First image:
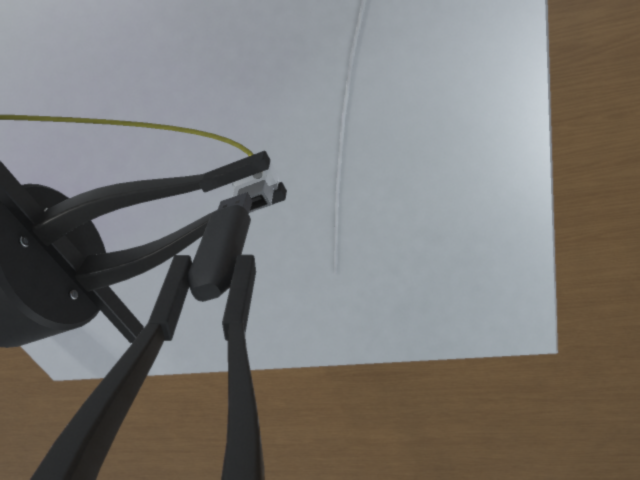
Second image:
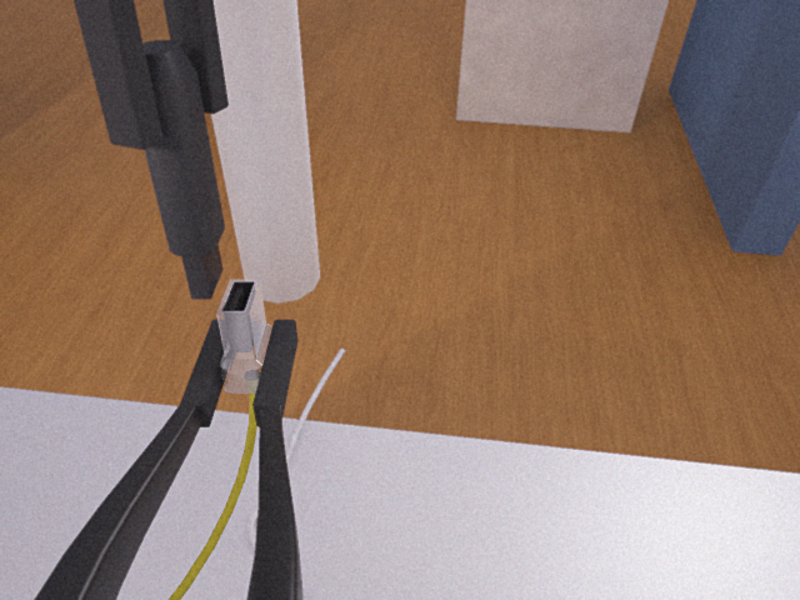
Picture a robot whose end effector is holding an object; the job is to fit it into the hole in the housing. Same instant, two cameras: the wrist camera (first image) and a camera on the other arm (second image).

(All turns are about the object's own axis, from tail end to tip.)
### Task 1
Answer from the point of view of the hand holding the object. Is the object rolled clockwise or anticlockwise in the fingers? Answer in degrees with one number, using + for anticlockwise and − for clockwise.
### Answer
+21
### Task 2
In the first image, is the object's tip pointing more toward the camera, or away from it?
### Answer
away
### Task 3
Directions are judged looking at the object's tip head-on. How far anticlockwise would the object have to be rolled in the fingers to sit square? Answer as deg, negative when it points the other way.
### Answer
+21
